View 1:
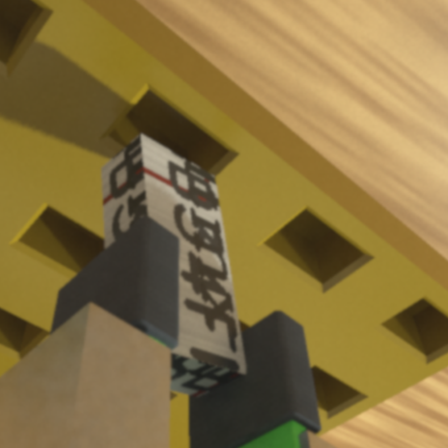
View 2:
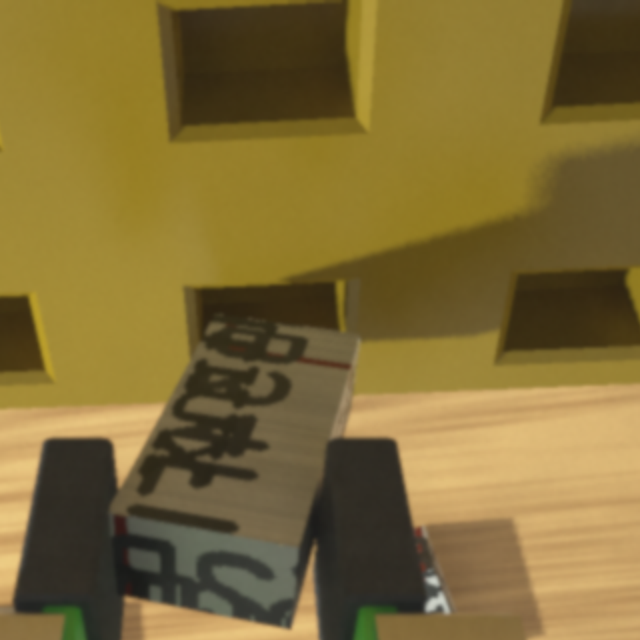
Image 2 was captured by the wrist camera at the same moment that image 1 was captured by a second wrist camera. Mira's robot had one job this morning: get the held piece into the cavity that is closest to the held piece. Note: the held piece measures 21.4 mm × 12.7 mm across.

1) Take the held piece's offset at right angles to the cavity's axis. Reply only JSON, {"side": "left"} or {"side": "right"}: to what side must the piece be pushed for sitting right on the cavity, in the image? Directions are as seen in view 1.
{"side": "right"}
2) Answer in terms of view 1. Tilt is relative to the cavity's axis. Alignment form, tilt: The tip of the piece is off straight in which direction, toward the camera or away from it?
The tip is off straight by 15° toward the camera.
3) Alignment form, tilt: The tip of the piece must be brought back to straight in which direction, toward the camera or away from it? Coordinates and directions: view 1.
The tip must be brought back 15° away from the camera.
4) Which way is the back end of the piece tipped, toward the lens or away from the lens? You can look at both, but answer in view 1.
Away from the lens
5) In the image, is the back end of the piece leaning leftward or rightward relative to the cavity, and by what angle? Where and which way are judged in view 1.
Rightward, 7°
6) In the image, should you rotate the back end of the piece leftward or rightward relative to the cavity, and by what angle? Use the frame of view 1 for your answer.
Leftward, 7°
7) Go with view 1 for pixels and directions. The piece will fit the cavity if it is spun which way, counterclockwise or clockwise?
counterclockwise
